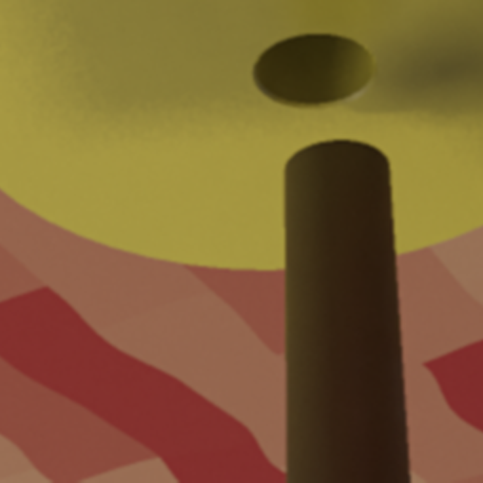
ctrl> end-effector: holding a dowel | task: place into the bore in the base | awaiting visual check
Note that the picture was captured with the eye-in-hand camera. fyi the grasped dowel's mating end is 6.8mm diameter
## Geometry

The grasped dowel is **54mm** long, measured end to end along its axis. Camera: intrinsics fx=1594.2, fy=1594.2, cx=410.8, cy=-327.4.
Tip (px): [337, 170]
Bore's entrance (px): [315, 72]
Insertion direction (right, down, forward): [-0.06, -0.65, 0.76]

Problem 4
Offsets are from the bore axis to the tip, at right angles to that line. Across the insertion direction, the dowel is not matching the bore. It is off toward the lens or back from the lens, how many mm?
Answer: Back from the lens, 1.9 mm.

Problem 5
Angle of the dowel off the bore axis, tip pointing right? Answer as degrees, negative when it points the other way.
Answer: 0
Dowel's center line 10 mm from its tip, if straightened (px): [341, 319]
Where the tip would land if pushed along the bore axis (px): [334, 88]
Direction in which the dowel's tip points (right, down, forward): [-0.07, -0.65, 0.76]
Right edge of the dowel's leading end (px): [390, 167]
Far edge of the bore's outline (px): [316, 106]
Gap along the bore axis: 6.2 mm
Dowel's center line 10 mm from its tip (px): [342, 318]
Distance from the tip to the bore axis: 2.3 mm
